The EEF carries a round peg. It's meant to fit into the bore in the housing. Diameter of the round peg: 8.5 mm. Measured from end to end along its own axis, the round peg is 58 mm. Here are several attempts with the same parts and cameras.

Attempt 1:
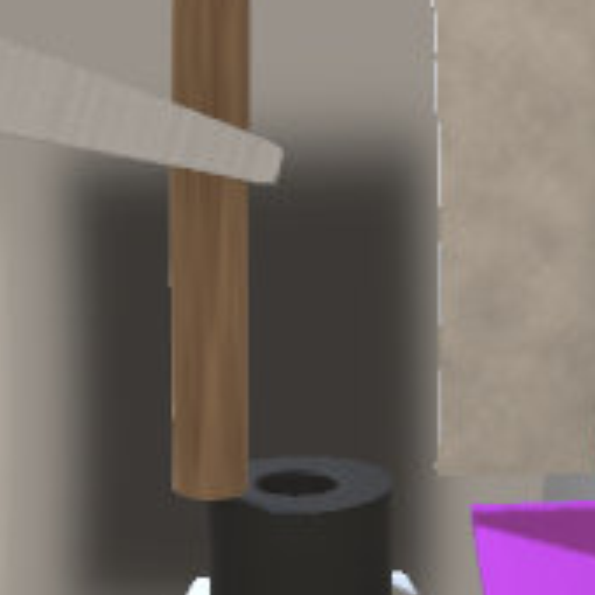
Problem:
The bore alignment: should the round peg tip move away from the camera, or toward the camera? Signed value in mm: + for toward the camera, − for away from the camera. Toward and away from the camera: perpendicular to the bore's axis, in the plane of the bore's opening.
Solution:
-7.8

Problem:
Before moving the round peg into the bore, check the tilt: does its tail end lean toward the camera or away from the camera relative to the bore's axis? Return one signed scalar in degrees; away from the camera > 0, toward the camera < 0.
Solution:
-1

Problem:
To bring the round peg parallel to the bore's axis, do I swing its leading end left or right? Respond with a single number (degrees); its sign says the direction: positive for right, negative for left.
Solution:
+2
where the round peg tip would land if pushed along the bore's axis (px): (212, 505)

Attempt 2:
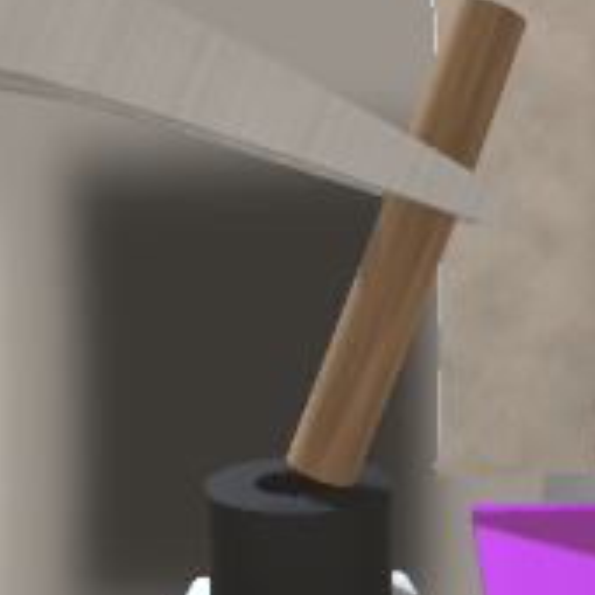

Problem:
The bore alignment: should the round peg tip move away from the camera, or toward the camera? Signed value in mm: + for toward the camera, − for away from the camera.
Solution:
-2.4

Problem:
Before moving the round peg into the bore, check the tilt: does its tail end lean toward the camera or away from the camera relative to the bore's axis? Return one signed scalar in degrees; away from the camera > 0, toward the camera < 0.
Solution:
-1

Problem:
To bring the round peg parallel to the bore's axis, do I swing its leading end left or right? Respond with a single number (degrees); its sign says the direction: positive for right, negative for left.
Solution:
+22
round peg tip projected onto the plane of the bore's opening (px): (320, 487)

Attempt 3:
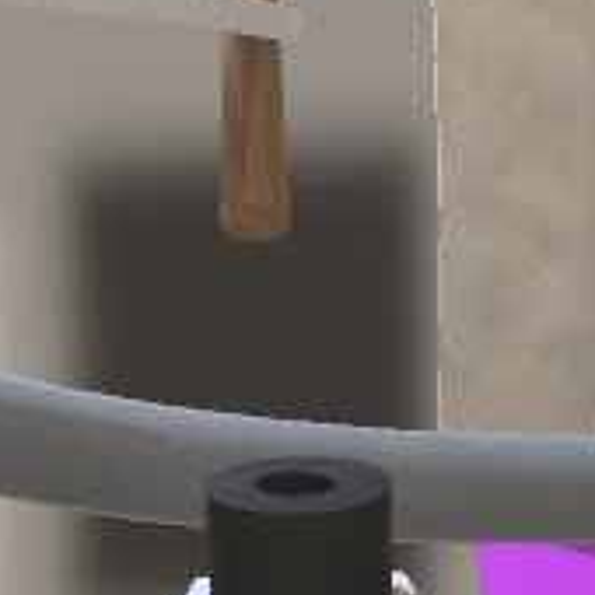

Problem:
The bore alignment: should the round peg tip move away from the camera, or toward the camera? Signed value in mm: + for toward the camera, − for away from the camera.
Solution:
+6.9

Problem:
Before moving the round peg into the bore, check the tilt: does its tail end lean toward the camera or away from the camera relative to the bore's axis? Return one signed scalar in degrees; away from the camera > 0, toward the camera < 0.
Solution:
+34

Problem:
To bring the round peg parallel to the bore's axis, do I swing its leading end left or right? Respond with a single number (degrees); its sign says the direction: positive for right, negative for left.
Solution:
0
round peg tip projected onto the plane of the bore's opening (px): (263, 467)

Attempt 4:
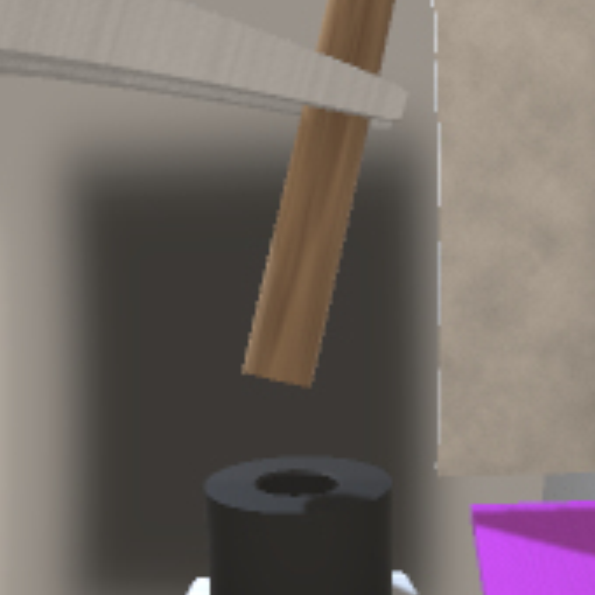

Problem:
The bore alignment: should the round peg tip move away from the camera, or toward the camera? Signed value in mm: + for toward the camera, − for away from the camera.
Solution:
+0.3

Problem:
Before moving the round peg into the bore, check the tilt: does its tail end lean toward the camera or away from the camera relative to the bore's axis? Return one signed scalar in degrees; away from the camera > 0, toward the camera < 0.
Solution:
+10

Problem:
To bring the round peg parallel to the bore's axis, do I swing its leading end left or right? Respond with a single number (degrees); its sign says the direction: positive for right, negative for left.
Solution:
+14
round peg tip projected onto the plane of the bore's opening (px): (279, 481)

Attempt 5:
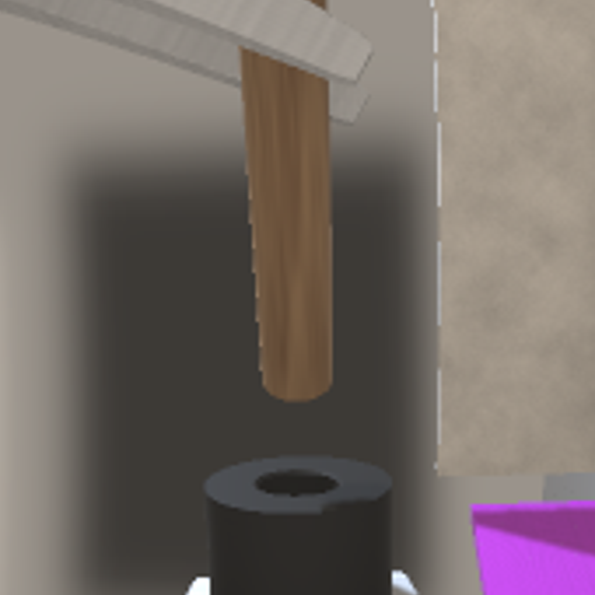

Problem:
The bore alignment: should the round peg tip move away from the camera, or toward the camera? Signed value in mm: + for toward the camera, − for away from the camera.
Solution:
+0.3

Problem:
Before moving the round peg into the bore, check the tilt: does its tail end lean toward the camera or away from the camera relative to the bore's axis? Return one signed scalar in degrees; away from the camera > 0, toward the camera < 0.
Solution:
-30

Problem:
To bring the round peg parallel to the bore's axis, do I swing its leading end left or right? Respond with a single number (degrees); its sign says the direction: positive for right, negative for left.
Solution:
-1
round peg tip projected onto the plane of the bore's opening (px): (300, 481)

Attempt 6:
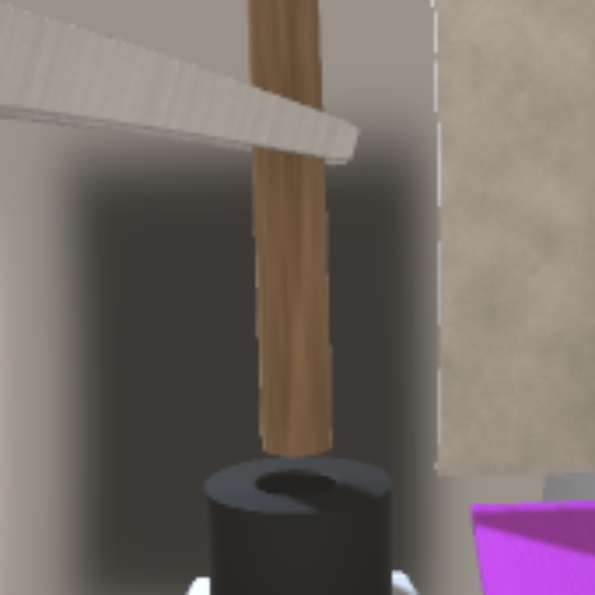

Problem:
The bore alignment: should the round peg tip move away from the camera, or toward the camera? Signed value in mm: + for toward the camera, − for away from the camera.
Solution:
0.0

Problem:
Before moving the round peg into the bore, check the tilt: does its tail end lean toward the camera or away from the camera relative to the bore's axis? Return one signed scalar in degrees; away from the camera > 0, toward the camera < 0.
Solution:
0

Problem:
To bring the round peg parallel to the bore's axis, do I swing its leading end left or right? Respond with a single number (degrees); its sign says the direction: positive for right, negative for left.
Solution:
0
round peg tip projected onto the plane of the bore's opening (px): (297, 482)
